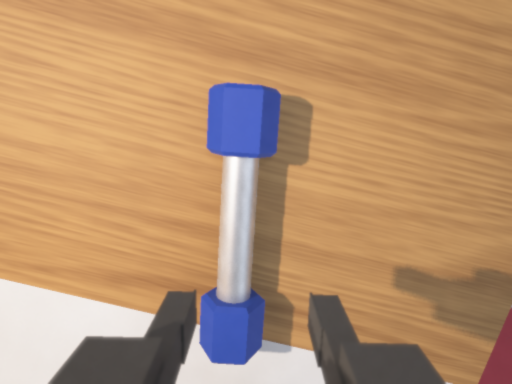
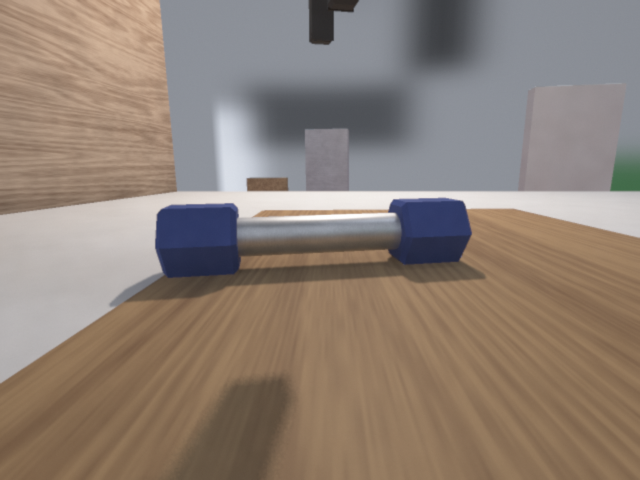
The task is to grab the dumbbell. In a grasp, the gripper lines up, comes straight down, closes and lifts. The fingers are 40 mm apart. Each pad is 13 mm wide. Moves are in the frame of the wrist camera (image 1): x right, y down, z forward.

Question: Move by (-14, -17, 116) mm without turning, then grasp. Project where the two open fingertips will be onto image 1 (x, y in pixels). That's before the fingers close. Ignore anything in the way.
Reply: (204, 227) and (262, 228)

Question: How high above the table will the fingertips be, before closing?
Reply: 19 mm

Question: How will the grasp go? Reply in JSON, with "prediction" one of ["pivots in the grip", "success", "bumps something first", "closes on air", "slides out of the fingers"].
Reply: {"prediction": "success"}
